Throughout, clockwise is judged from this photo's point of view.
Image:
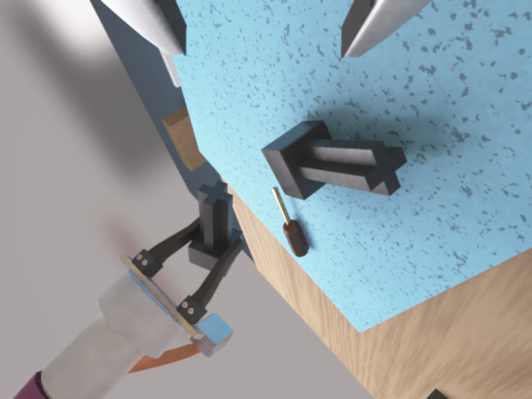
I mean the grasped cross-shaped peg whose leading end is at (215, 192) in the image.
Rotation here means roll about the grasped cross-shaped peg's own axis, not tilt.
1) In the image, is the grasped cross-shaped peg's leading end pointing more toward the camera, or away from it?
Toward

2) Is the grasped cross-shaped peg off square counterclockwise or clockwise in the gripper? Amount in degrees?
20° counterclockwise
